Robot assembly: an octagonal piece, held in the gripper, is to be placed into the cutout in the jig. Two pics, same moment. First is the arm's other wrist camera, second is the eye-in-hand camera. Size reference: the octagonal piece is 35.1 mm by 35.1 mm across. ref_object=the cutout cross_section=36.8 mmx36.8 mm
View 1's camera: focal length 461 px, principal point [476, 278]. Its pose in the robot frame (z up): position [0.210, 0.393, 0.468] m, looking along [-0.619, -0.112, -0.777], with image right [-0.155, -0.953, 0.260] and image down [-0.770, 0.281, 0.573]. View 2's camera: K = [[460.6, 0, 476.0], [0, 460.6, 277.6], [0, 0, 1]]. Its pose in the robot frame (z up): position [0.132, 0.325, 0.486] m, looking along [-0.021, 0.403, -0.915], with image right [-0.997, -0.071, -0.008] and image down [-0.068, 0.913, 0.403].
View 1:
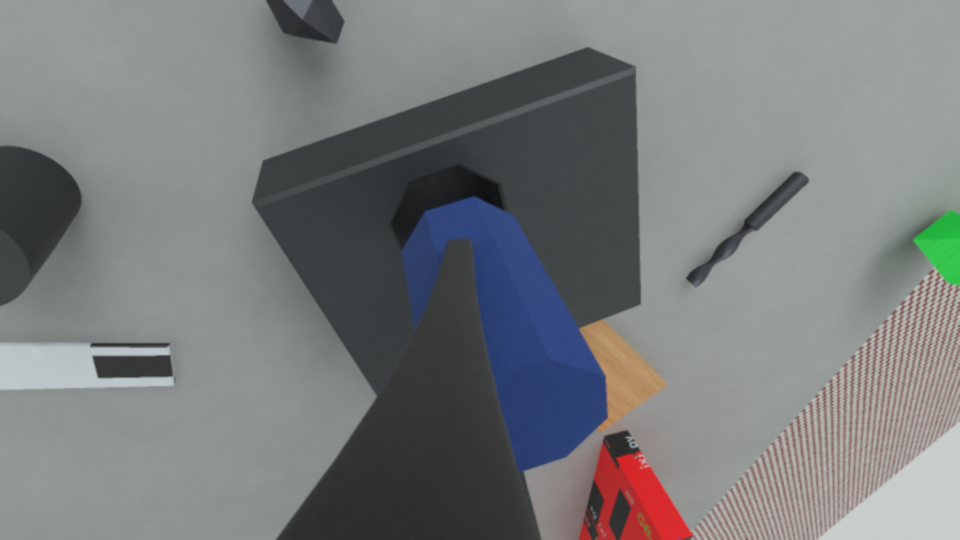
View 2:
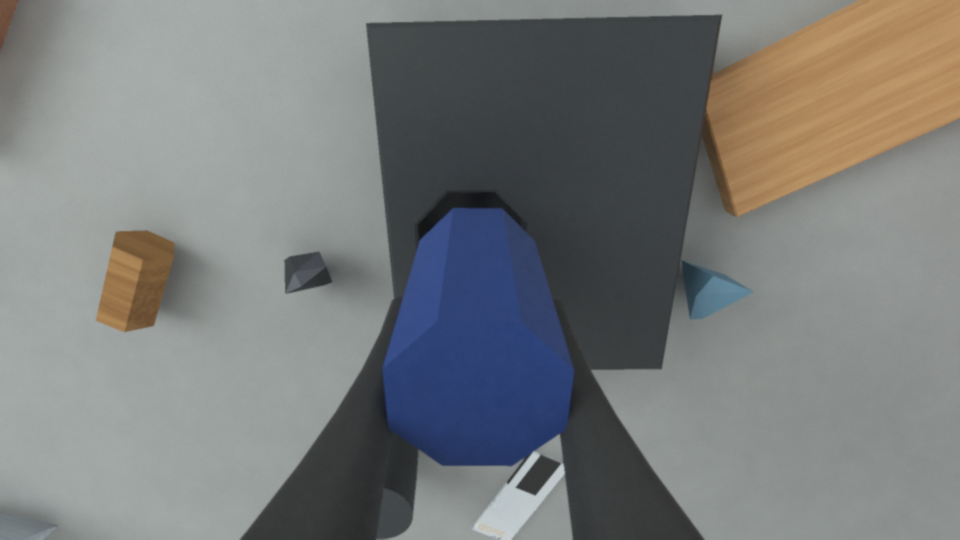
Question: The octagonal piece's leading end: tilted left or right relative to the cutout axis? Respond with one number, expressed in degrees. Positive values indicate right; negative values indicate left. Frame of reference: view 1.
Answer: 3
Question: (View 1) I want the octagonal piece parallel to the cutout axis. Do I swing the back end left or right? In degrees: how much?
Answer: right, 3 degrees
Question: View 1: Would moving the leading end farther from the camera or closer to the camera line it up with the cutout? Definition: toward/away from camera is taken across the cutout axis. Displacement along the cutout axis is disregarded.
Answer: closer
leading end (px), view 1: [463, 252]
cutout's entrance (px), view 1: [451, 224]
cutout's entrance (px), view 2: [472, 246]
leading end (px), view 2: [477, 262]
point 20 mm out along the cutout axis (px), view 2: [471, 268]
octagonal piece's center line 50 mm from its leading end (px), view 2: [477, 359]
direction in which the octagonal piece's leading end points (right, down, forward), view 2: [0.00, -0.45, 0.89]
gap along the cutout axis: 14.7 mm
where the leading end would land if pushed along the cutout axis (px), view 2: [477, 246]
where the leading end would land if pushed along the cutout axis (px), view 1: [453, 228]
